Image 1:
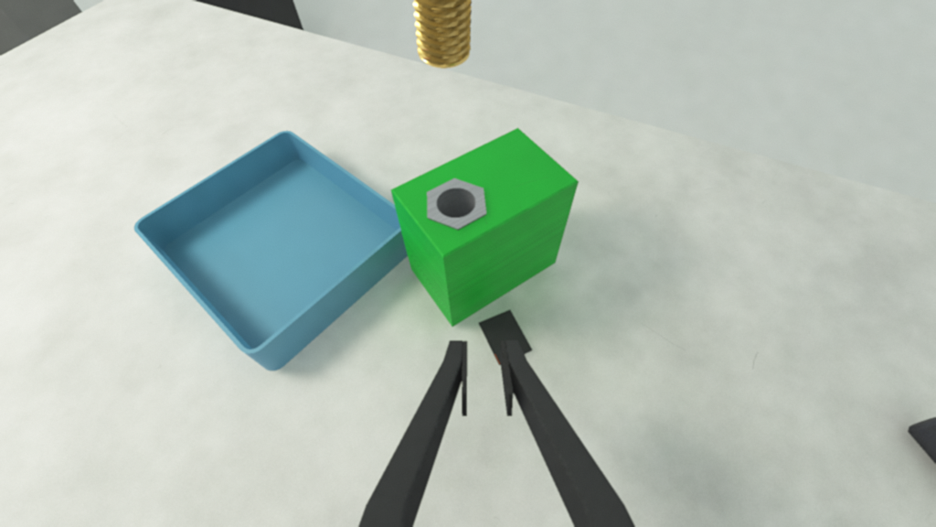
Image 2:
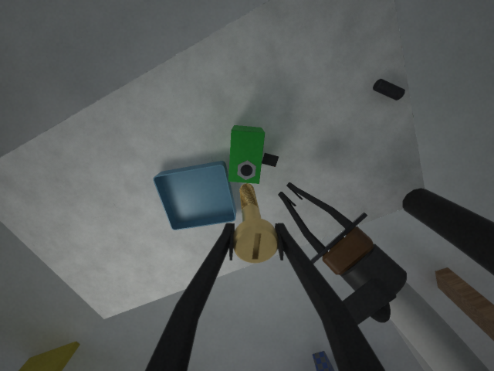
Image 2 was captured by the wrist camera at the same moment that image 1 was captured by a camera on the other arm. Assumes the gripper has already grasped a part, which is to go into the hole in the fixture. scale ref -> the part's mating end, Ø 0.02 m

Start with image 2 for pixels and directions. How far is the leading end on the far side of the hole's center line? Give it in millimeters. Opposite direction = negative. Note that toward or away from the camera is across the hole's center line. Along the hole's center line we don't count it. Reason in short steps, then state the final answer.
Image 2: leading end at (246, 189), hole at (246, 170)
Image 1: leading end at (444, 52), hole at (456, 202)
Let g be the gap along the axis, d the offset away from image 2's camera, and s the offset to the right in image 2
s ≈ 0.4 mm
In image 2 it looks 26.2 mm out along the axis: 0.3 g + 0.95 d = 26.2
In image 1 it looks 55.0 mm out along the axis: 0.66 g - 0.43 d - 0.62 s = 55.0
Solving: g = 84.3 mm, d = 0.9 mm
Answer: 0.9

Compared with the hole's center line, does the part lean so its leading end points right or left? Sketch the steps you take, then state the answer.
Leading end at (246, 189)
50 mm back along its center line: (249, 206)
If it were straight, that would be at (246, 206)
The difference has a component of 2.9 px right
At about 0.87 px/mm, that's 2.9 / 0.87 = 3.3 mm
Its tail end leans asin(3.3 / 50) = 4° that way, so its leading end points left
Answer: Left

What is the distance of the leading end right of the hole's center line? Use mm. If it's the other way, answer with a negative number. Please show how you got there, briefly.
Leading end at (246, 189), hole at (246, 170)
Gap along the axis ≈ 84.7 mm
Pushed straight in, it lands at (246, 170)
Its miss has a component of 0.2 px right
Scale that way ≈ 0.57 px/mm
Offset = 0.2 / 0.57 = 0.4 mm
Answer: 0.4
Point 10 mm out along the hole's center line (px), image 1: (455, 189)
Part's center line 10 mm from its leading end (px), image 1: (443, 26)
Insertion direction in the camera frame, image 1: [0.02, 0.54, 0.84]
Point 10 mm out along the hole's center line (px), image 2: (246, 172)
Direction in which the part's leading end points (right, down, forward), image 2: [-0.07, -0.37, 0.93]
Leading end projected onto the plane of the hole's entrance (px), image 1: (455, 203)

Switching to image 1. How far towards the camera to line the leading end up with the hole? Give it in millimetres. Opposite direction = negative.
-0.9

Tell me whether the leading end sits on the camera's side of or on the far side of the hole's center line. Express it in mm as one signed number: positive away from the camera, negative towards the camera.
-0.9
